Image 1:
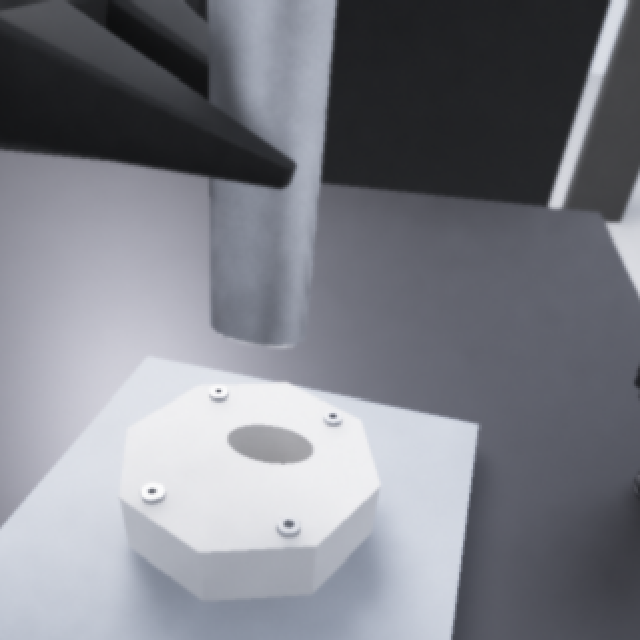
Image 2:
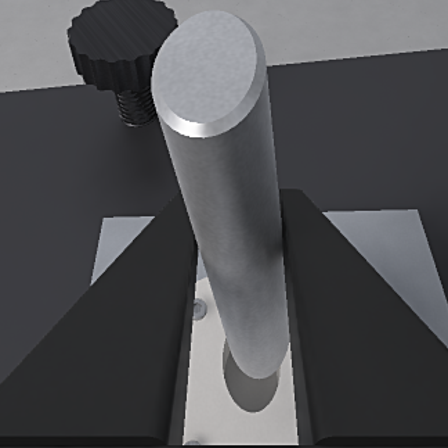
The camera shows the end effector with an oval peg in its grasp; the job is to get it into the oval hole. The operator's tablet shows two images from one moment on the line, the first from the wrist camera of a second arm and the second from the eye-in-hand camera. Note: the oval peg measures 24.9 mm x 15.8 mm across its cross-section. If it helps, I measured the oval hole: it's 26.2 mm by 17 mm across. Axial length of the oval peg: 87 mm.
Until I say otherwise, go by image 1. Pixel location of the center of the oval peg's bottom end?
[257, 334]
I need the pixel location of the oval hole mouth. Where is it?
[270, 443]
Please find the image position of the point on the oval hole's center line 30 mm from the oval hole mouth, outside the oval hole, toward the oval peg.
[272, 353]
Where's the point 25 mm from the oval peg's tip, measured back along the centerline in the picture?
[261, 231]
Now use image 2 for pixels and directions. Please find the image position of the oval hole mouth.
[251, 360]
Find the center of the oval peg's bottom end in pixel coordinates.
[258, 322]
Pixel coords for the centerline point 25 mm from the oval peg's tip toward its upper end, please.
[249, 274]
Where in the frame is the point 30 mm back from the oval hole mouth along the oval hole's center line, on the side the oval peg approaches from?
[252, 317]
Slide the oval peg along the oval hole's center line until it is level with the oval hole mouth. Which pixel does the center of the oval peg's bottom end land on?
[255, 374]
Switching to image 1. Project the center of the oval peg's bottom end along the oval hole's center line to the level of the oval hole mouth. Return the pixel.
[256, 443]
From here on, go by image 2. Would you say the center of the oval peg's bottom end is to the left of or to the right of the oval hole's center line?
right
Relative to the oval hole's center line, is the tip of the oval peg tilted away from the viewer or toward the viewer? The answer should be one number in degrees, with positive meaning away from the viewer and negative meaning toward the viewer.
1
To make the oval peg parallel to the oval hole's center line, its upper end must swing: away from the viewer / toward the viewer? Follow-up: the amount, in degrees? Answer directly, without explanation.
away, 1°
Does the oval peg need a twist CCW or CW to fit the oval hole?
It needs a 2° twist CCW.
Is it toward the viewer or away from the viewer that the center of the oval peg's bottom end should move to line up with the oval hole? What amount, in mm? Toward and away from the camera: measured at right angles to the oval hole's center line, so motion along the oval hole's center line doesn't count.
away, 3.5 mm
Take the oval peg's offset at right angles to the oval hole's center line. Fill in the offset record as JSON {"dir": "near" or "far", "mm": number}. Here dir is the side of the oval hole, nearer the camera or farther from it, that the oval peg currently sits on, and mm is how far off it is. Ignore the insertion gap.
{"dir": "near", "mm": 3.5}
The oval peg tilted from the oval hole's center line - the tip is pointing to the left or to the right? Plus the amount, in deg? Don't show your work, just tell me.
right, 6°
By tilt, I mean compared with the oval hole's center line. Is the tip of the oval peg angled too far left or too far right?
Too far right
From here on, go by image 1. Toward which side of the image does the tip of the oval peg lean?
Left
